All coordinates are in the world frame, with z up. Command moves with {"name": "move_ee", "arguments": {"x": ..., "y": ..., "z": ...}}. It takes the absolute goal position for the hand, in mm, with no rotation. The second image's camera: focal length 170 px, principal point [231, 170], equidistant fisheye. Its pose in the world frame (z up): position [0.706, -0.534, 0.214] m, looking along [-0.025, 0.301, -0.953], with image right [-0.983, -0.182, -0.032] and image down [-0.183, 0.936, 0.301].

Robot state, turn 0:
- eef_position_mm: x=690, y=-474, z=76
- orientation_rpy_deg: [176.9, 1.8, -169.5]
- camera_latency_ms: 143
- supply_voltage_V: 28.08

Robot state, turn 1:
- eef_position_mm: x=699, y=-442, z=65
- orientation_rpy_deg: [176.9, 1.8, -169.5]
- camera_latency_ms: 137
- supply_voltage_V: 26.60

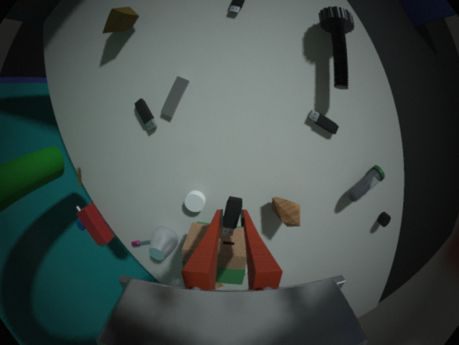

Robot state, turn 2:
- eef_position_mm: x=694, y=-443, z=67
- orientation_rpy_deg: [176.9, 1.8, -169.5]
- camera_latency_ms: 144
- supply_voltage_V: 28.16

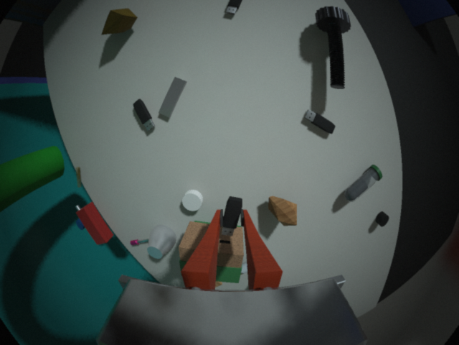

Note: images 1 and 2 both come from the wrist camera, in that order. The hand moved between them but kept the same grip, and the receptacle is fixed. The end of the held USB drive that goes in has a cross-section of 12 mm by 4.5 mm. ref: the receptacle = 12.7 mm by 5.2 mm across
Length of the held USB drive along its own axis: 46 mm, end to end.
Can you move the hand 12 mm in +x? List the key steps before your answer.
Now at x=694, y=-443, z=67
Move by x=12, y=0, z=0
x: 694 + 12 = 706
y: -443 + 0 = -443
z: 67 + 0 = 67
So: {"name": "move_ee", "arguments": {"x": 706, "y": -443, "z": 67}}

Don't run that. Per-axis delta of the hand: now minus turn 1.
x=-5, y=-1, z=2
